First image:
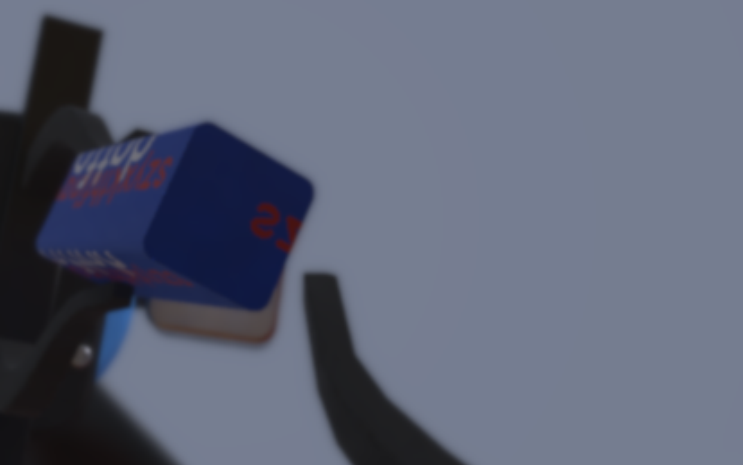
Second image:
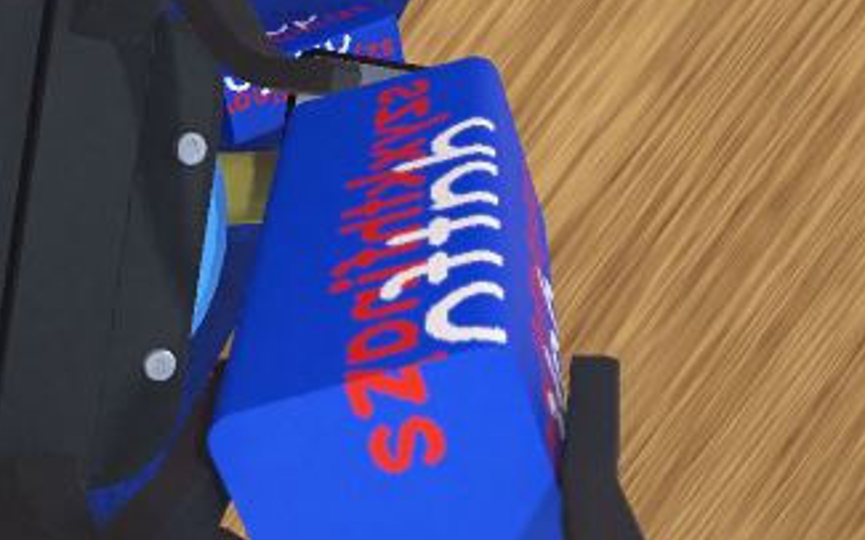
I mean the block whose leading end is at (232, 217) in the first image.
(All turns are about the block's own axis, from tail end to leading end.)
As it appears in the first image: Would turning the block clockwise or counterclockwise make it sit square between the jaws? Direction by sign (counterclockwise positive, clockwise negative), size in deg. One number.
14
